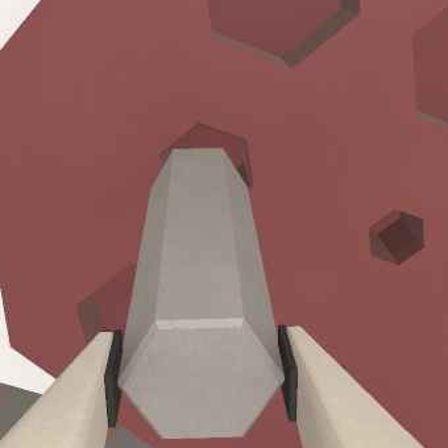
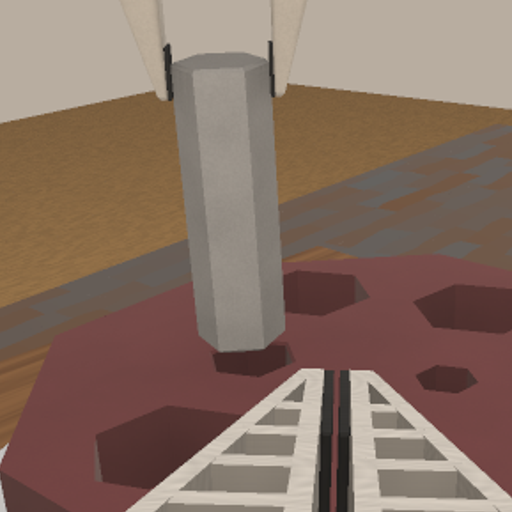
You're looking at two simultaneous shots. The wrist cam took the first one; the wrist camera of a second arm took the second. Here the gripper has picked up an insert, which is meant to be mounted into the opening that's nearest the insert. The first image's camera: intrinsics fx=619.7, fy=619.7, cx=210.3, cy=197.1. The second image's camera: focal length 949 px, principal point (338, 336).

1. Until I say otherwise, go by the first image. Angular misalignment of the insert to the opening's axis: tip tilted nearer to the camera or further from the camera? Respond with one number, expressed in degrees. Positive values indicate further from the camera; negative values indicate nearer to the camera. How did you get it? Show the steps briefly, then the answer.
If it were straight, the insert would be seen about 19° from end-on
It's seen about 22° from end-on
Its rear end leans 22 - 19 = 3° further from the camera, so its tip points nearer to the camera
Answer: -3
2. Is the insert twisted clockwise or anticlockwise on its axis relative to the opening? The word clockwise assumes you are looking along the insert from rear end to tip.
anticlockwise
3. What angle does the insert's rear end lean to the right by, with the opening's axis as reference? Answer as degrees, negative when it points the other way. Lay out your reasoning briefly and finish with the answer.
Tip at (199, 186)
50 mm back along its center line: (199, 267)
If it were straight, that would be at (200, 258)
The difference has a component of 1.4 px to the left
At about 4.33 px/mm, that's 1.4 / 4.33 = 0.3 mm
Its rear end leans asin(0.3 / 50) = 0° that way
Answer: 0
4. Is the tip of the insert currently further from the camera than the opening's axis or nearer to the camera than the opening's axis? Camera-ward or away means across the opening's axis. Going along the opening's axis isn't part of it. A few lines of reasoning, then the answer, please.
The first image: tip at (199, 186), opening at (207, 171)
The second image: tip at (242, 335), opening at (252, 356)
Let g be the gap along the axis, d the offset away from the first image's camera, and s the offset to the right in the first image
s ≈ -2.7 mm
In the first image it looks 4.6 mm out along the axis: 0.31 g + 0.95 d + 0.02 s = 4.6
In the second image it looks 7.4 mm out along the axis: 0.9 g - 0.43 d = 7.4
Solving: g = 9.1 mm, d = 1.9 mm
Answer: further
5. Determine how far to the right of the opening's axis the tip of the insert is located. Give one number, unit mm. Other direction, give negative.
-2.7
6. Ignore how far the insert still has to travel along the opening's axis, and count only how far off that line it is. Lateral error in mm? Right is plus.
-2.7 mm
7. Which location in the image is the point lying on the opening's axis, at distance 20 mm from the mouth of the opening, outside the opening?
(208, 192)
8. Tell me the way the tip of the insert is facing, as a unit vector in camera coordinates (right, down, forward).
[-0.02, -0.39, 0.92]
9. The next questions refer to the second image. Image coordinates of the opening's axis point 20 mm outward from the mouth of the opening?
(248, 302)
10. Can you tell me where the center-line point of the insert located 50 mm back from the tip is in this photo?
(230, 193)
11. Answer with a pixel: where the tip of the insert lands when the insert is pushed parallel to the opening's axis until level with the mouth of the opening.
(244, 359)
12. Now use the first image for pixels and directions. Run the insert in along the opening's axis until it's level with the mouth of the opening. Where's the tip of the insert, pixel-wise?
(198, 177)
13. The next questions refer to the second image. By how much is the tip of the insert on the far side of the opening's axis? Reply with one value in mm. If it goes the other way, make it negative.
-1.9
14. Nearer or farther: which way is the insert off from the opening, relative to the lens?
Nearer
